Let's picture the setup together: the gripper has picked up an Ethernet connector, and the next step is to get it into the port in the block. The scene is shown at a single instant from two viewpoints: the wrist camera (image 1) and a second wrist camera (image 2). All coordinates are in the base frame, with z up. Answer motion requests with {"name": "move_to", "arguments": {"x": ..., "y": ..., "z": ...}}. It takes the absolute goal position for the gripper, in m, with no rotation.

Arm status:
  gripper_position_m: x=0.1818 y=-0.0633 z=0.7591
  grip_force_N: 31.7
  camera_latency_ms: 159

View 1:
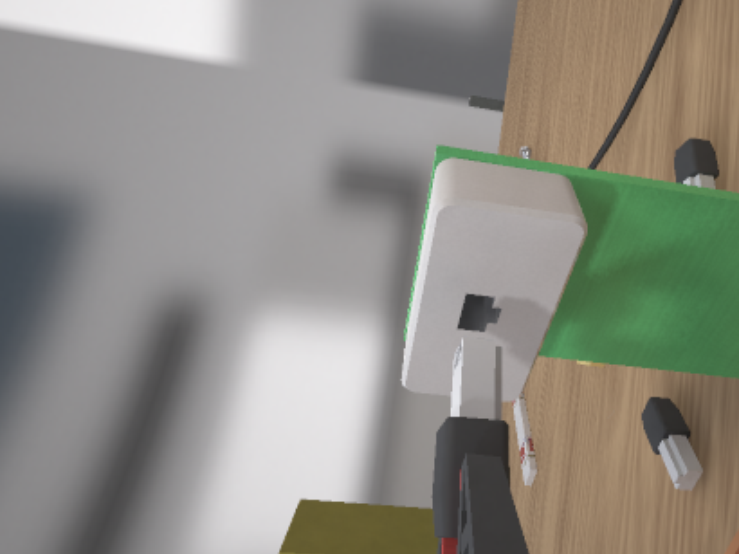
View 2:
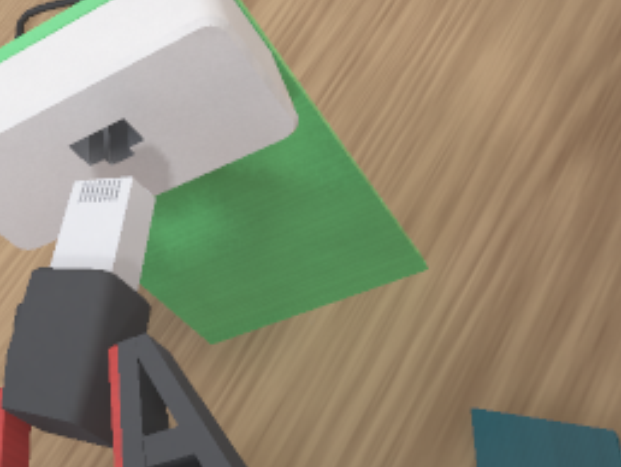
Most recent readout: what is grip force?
31.7 N
